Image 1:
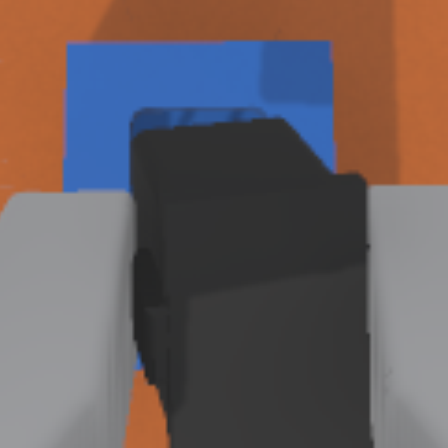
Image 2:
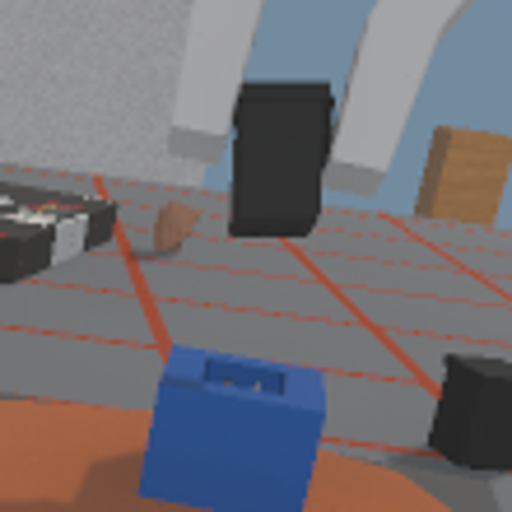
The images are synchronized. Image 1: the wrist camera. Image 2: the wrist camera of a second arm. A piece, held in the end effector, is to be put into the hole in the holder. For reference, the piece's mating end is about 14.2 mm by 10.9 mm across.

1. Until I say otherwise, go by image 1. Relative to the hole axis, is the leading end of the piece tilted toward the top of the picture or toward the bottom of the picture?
up
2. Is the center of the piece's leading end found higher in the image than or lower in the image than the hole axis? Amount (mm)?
lower, 2 mm
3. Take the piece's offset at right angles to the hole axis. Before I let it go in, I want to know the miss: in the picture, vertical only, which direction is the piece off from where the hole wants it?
Down
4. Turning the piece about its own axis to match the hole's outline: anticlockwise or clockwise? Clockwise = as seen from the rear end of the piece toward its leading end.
clockwise
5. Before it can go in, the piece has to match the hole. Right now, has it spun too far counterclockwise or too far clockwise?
counterclockwise
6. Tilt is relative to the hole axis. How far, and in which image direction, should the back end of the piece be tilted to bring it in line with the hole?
9° to the left
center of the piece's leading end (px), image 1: (214, 226)
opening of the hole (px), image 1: (200, 199)
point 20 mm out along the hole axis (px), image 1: (206, 201)
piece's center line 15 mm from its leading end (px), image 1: (262, 315)
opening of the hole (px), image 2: (244, 376)
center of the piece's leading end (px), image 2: (272, 228)
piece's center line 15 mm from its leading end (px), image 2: (278, 117)
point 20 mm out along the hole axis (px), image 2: (275, 233)
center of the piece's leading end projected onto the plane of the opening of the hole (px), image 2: (241, 373)
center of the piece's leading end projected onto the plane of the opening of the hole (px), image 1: (206, 221)
